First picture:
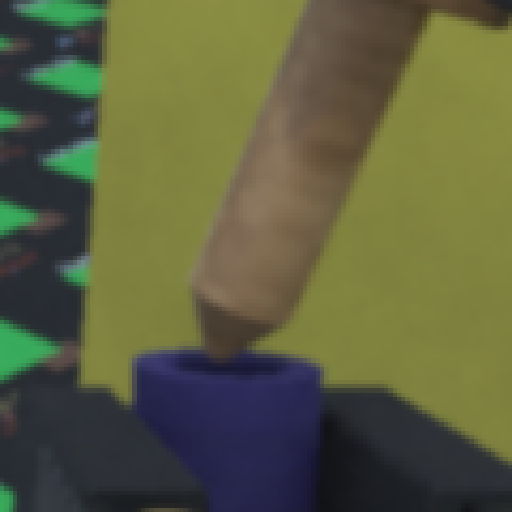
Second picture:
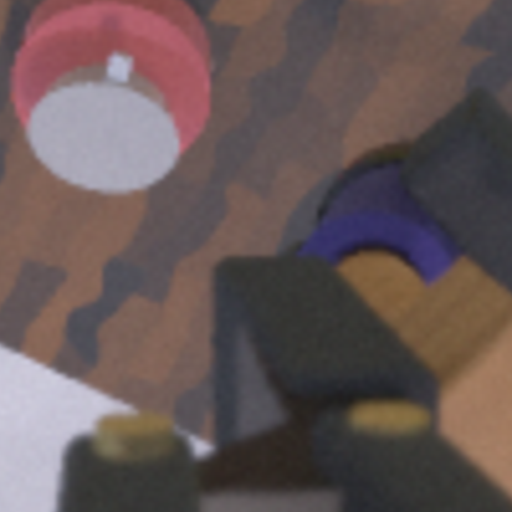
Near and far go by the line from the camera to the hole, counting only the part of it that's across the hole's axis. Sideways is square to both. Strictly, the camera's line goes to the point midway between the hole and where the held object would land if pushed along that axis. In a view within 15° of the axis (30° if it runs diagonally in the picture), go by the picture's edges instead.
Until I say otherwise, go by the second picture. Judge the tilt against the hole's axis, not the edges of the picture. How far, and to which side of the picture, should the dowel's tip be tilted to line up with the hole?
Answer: 18° to the right

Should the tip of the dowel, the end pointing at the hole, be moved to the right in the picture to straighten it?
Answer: Yes

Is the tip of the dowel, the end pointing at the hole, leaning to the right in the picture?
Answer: No

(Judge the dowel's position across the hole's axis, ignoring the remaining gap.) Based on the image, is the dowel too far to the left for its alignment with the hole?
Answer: Yes

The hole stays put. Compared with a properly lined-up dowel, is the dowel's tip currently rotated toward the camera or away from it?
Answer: The tip is rotated 11° away from the camera.
